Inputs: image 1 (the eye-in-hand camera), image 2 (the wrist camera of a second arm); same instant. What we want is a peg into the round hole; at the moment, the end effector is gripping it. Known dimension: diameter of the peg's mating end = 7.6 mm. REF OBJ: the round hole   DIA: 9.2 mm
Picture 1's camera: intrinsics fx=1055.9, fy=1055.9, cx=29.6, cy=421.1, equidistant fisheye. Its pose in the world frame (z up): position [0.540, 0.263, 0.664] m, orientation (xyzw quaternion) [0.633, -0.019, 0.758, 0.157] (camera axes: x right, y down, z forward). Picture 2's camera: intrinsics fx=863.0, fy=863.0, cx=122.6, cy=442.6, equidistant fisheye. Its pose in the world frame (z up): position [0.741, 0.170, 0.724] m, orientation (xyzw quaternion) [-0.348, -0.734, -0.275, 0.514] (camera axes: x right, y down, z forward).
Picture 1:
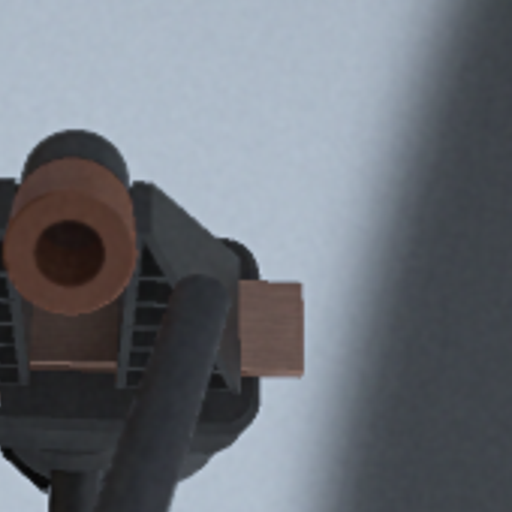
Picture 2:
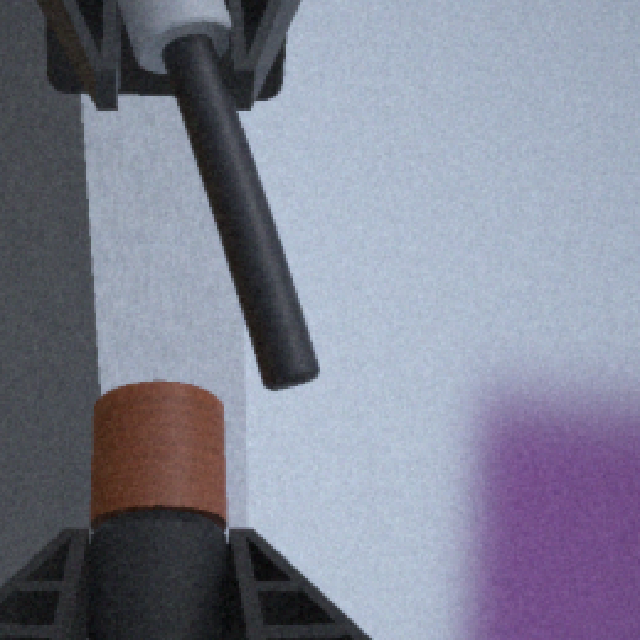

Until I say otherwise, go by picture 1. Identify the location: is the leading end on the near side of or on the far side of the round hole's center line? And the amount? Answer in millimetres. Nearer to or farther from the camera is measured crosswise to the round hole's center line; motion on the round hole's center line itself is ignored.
7 mm to the far side
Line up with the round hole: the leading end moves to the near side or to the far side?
near side
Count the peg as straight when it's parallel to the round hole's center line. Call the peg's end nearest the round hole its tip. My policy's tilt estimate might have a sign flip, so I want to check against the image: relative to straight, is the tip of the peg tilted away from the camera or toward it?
The tip is tilted toward the camera.
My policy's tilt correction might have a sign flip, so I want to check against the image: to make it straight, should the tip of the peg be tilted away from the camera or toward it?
The tip should be tilted away from the camera.
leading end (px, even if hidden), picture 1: x=202, y=295
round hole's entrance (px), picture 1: x=69, y=254
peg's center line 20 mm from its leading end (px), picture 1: x=168, y=398
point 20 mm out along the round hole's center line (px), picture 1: x=64, y=314
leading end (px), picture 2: x=293, y=384
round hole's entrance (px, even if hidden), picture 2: x=158, y=408
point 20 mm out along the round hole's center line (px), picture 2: x=157, y=280
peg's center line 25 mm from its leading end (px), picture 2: x=239, y=205
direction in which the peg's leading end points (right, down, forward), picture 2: [0.25, 0.96, -0.10]
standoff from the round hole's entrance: 1 mm
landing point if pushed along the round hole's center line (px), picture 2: x=294, y=393
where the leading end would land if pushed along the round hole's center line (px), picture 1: x=201, y=291
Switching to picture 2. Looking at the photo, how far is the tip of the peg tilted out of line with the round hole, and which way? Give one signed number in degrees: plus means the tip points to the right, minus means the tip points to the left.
13.2°
